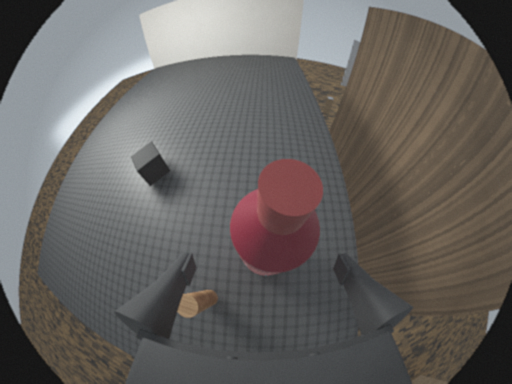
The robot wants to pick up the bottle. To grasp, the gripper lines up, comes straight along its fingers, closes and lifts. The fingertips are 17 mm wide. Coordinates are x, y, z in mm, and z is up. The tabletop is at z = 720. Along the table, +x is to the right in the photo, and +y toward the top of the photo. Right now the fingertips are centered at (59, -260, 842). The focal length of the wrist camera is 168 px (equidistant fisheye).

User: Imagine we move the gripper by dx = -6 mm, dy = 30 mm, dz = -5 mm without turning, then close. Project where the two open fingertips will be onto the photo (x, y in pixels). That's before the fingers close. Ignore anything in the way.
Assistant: (193, 225) and (321, 228)

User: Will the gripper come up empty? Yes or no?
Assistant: No
